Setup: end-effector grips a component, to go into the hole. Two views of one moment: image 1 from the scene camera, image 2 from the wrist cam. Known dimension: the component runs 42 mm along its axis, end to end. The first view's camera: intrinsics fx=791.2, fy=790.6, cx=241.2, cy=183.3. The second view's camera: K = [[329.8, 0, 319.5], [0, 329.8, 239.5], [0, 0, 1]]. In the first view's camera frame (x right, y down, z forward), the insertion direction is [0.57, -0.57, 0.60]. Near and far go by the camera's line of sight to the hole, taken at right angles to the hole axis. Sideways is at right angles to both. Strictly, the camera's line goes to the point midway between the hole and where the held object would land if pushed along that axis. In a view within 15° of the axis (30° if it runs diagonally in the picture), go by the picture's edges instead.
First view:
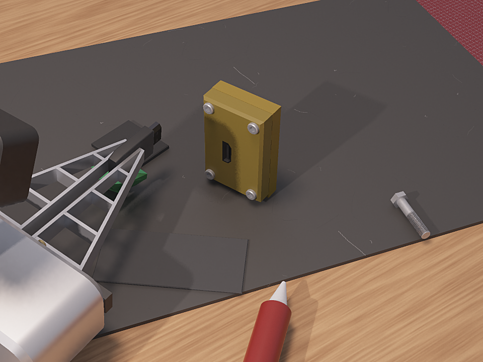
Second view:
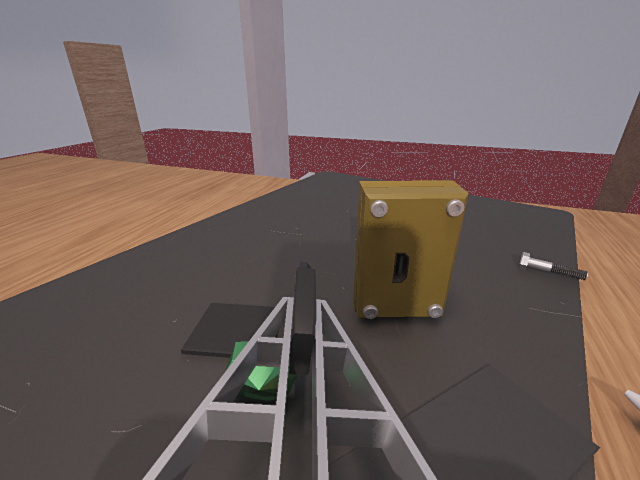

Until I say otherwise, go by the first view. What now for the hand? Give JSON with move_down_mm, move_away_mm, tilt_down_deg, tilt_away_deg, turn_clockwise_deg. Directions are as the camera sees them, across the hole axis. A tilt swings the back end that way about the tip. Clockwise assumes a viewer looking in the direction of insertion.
{"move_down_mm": 36.8, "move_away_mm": -22.1, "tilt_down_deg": 0, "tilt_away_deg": 0, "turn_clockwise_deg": -7}
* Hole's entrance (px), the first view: x=226, y=152
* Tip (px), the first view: x=158, y=131
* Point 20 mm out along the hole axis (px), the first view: x=207, y=171
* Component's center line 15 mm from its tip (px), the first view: x=142, y=144
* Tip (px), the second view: x=304, y=276
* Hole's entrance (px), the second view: x=401, y=268
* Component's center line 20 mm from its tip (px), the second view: x=303, y=307
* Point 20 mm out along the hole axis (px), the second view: x=413, y=294
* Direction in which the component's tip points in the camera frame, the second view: [-0.02, -0.45, 0.89]
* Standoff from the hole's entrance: 11.0 mm
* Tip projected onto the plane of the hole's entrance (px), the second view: x=304, y=262
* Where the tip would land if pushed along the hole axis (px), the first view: x=169, y=121

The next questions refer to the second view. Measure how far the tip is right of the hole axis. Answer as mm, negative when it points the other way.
-40.9

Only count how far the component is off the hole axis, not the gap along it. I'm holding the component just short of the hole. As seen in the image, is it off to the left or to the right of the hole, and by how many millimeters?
To the left, 40.9 mm

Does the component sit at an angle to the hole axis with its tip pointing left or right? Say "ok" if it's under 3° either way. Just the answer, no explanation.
ok
